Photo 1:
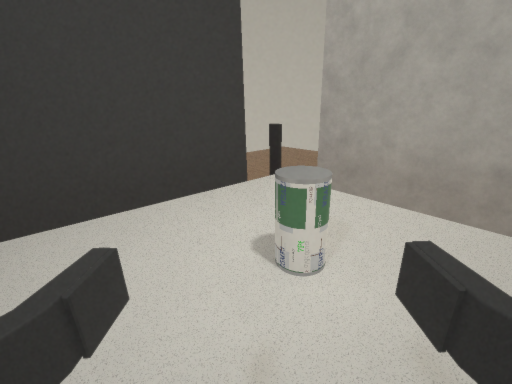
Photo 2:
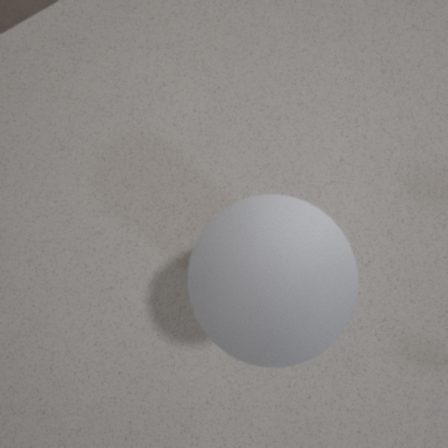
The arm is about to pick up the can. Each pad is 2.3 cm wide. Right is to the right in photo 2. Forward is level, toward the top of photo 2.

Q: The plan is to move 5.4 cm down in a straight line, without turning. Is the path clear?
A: Yes
